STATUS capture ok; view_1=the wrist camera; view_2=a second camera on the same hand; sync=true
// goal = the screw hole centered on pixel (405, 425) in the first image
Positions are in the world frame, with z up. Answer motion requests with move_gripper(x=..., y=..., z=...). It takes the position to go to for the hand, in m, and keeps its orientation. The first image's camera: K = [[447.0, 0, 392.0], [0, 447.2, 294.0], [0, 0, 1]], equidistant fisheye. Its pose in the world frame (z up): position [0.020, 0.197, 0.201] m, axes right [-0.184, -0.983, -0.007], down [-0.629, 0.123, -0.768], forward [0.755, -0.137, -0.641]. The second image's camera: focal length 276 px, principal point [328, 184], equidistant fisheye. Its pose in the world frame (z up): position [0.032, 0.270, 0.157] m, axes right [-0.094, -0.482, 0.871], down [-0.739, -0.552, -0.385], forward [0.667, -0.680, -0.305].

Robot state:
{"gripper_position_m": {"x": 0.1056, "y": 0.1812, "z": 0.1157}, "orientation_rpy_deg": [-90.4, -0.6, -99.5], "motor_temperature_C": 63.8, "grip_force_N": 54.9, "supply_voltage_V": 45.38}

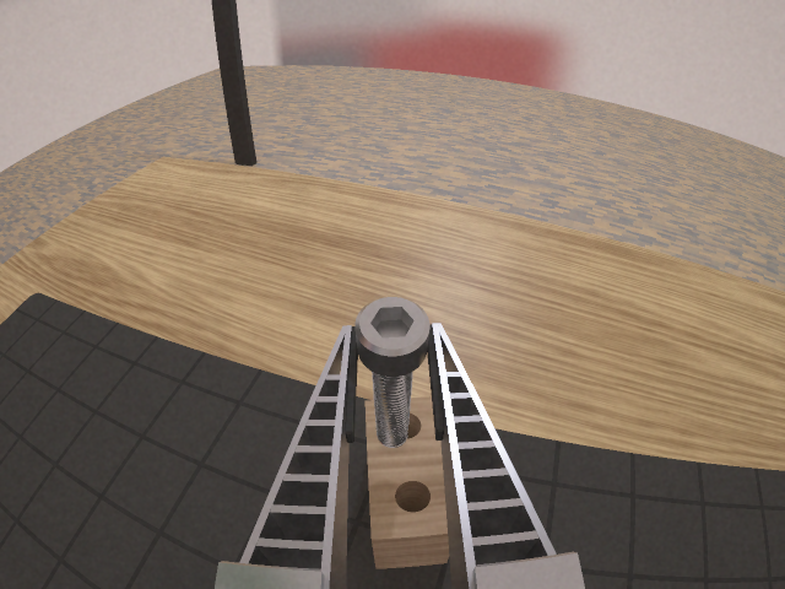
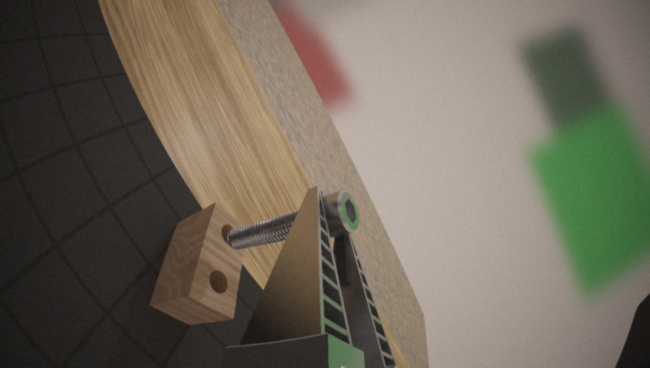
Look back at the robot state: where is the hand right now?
{"x": 0.1056, "y": 0.1812, "z": 0.1157}

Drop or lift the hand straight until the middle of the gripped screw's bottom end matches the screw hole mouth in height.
move_gripper(x=0.1056, y=0.1812, z=0.1016)

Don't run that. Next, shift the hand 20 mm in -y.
move_gripper(x=0.1056, y=0.1612, z=0.1157)
